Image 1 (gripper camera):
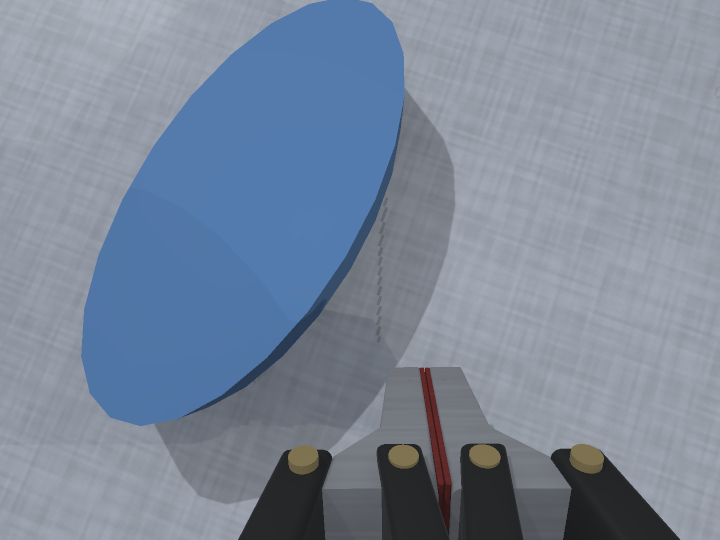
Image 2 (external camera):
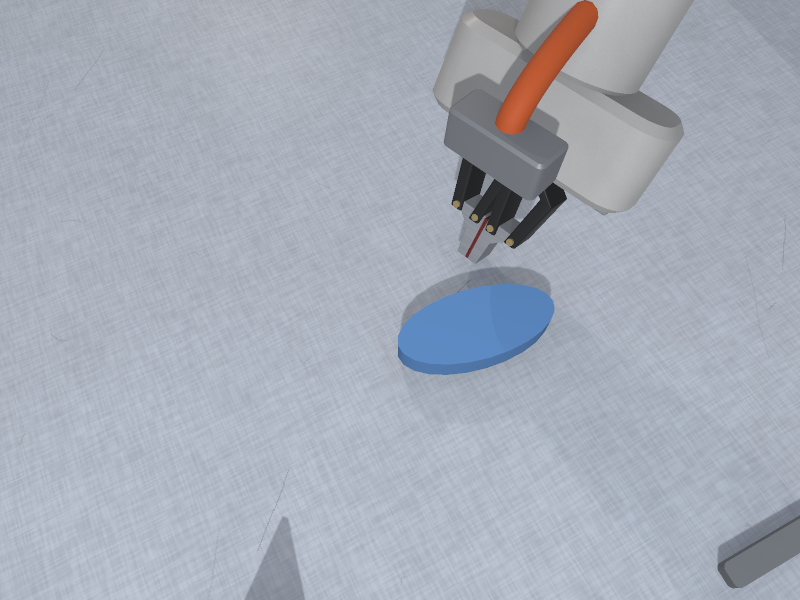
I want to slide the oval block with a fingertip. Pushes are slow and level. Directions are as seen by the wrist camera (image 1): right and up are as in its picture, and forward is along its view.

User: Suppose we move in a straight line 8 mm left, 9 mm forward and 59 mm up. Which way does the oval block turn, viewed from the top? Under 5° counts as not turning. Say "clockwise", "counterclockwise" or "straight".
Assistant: counterclockwise

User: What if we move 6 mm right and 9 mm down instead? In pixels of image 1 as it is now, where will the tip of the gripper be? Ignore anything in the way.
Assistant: (452, 450)
